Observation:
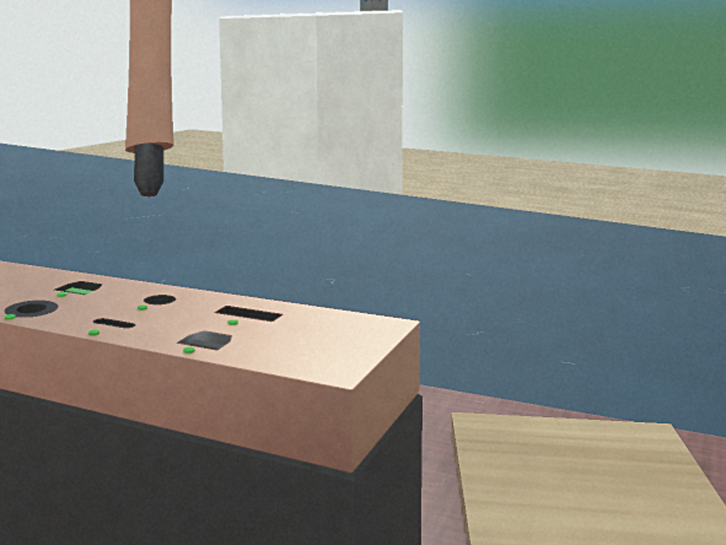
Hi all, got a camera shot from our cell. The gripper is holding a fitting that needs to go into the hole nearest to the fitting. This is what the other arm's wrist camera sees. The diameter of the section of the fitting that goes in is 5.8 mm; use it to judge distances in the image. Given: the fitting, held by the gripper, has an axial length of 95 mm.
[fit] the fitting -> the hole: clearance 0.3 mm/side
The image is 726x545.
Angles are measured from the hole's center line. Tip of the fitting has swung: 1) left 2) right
1
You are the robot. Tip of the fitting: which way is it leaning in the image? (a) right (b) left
b
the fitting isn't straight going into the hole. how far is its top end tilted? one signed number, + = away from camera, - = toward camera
+25°
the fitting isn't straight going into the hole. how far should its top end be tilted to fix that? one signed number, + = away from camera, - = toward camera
-25°
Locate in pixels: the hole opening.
(159, 299)
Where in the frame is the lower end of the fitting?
(148, 194)
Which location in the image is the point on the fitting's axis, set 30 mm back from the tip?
(150, 52)
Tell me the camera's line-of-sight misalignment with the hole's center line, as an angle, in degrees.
72°
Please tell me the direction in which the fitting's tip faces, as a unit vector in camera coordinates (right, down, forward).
[0.01, 0.97, -0.26]
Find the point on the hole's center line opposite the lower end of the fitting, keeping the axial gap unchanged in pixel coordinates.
(155, 194)
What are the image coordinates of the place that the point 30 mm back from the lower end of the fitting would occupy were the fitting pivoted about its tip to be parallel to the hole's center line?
(141, 39)
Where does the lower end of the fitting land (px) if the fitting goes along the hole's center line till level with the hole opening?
(153, 299)
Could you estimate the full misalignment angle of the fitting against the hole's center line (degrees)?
26°
